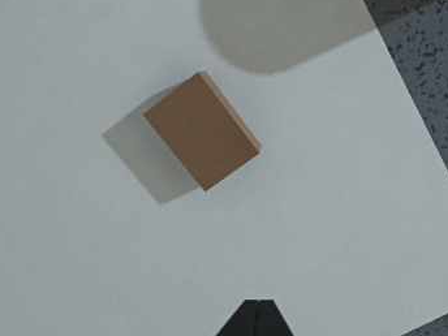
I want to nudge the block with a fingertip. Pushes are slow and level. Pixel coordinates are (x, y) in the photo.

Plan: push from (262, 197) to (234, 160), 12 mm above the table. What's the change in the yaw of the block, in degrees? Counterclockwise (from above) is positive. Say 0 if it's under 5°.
0
